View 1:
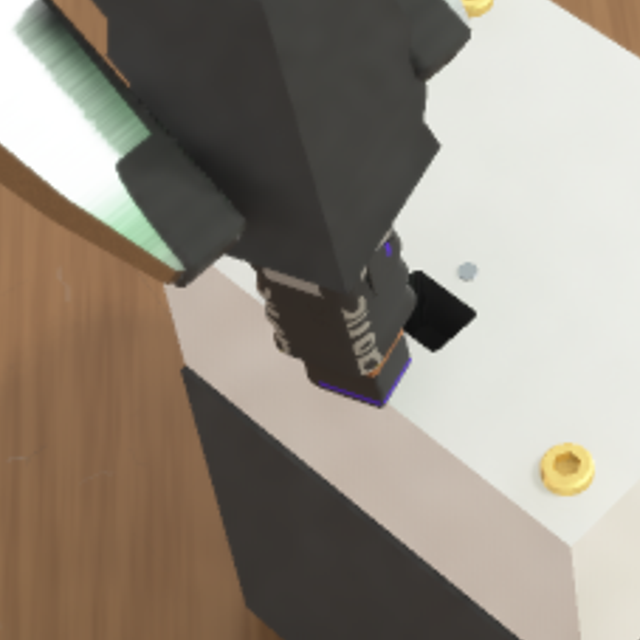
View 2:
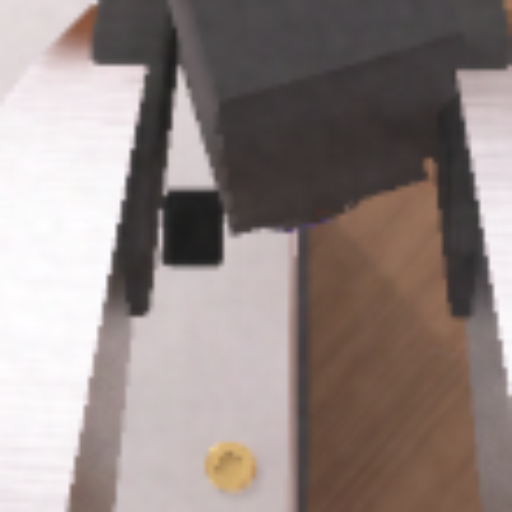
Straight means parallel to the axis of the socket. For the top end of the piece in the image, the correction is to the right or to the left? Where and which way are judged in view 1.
right
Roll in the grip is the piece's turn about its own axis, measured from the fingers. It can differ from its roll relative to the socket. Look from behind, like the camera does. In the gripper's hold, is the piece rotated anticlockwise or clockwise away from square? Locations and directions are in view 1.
It's rotated anticlockwise by 17.4 degrees.
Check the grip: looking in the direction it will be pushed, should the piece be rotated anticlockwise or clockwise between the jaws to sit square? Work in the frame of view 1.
It should be rotated clockwise between the jaws.
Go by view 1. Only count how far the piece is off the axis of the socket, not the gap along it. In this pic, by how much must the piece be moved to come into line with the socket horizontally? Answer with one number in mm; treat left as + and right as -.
-7.1 mm
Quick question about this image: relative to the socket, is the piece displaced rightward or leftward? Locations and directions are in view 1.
It's displaced leftward.
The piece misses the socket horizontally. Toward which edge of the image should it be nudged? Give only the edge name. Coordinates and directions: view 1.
right
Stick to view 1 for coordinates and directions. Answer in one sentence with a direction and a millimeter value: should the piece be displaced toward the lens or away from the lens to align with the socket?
It should be displaced 8.9 mm away from the lens.
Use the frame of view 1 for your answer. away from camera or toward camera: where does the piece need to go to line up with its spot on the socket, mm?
away from camera, 8.9 mm
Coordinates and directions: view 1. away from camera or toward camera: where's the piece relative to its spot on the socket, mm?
toward camera, 8.9 mm
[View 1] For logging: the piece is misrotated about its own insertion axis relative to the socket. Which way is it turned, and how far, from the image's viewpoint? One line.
counterclockwise 17.4 degrees
